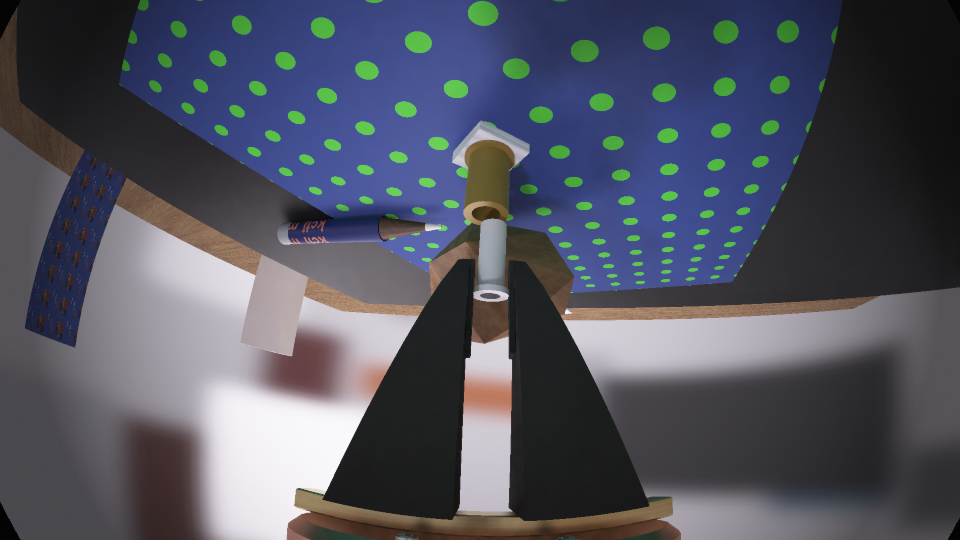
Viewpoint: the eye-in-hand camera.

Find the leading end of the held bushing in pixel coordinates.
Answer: [493, 225]

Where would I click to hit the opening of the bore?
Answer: [486, 214]

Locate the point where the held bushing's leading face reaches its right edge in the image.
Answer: [506, 226]

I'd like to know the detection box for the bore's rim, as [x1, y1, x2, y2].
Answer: [471, 206, 500, 221]

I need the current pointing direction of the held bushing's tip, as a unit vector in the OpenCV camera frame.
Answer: [0.05, -0.93, 0.37]

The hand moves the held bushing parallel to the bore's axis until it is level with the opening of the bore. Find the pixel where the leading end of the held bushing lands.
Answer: [494, 219]

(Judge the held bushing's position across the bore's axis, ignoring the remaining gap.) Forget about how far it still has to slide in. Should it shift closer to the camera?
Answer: Yes

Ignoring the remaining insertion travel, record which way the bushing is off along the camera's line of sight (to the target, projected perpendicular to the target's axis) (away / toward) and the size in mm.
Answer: Away, 3 mm

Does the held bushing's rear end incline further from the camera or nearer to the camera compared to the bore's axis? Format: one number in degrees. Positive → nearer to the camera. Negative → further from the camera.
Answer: -1.6

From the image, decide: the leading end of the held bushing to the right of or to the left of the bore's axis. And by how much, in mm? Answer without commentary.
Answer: Right, 3 mm
